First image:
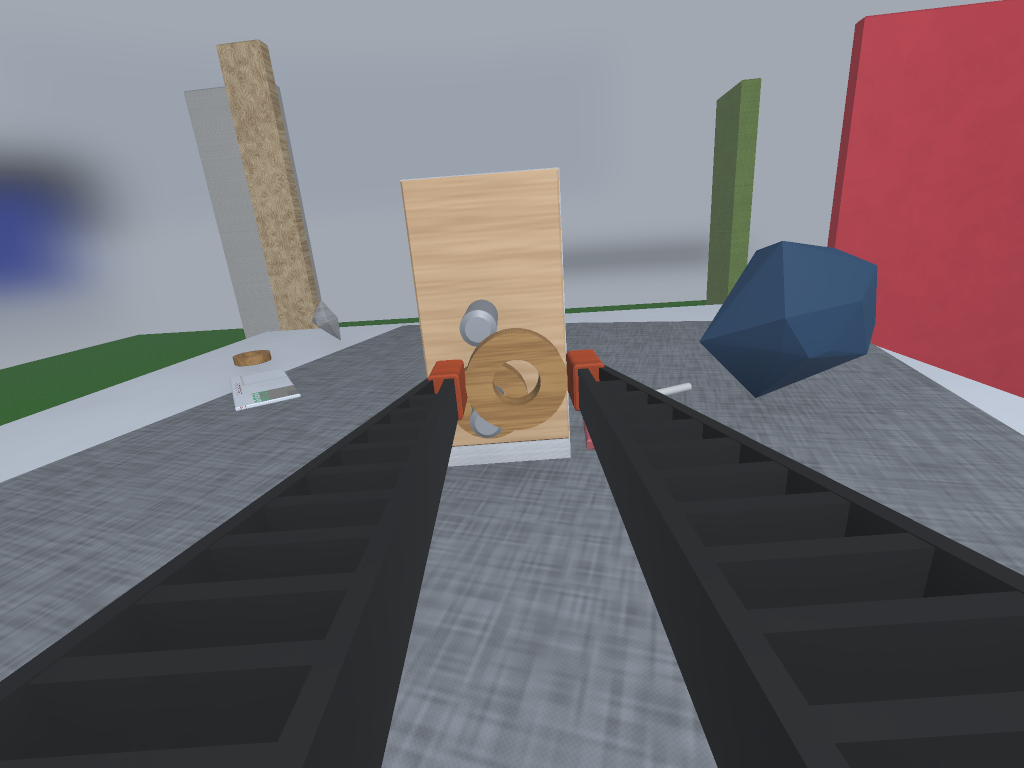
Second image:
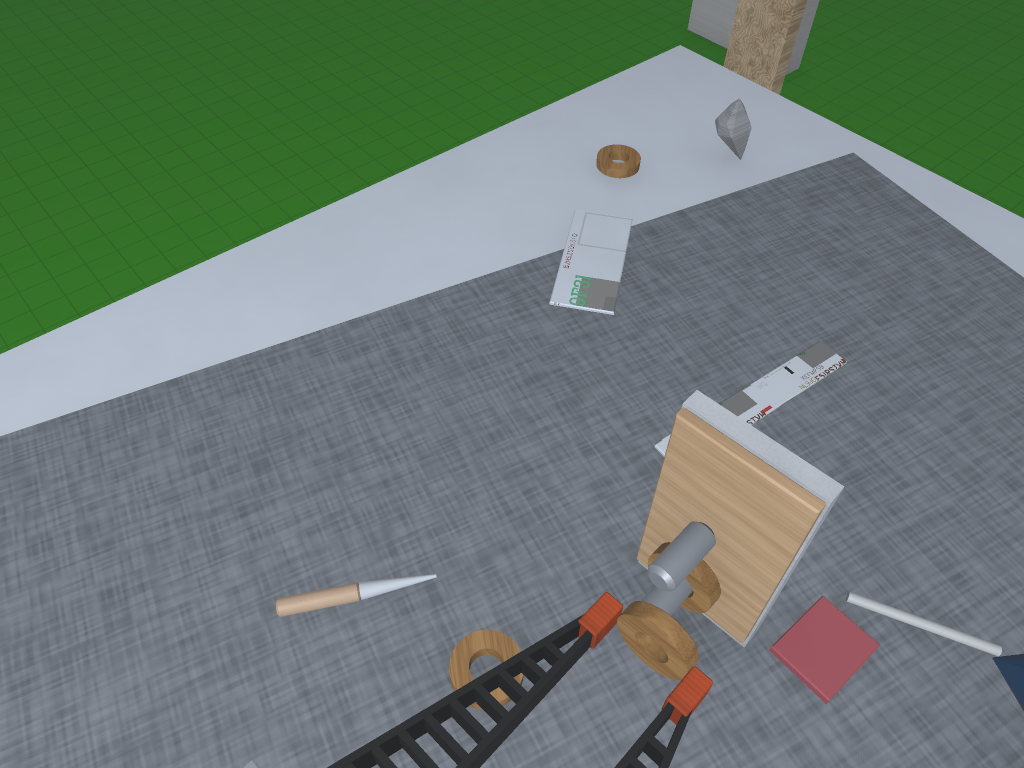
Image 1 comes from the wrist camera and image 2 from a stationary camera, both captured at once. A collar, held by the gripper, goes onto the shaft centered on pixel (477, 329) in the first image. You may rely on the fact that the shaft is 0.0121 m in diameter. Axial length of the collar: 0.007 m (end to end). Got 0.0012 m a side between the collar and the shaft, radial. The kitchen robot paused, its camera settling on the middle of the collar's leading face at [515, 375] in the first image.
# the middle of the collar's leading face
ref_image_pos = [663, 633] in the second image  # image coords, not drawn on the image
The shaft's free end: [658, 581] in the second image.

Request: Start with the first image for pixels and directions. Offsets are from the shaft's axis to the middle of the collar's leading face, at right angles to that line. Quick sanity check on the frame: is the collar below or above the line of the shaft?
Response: Below
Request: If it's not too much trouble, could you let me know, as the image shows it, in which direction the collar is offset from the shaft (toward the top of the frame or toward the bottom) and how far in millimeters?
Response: Toward the bottom of the frame, 13.1 mm
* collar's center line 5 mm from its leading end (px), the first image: [516, 380]
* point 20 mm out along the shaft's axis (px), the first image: [473, 343]
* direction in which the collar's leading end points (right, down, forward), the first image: [-0.04, -0.31, 0.95]
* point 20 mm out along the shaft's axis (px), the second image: [623, 619]
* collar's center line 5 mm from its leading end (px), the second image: [655, 642]
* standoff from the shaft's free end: 7.8 mm
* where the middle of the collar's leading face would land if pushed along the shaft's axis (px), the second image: [676, 618]
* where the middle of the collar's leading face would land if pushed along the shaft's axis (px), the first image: [515, 369]
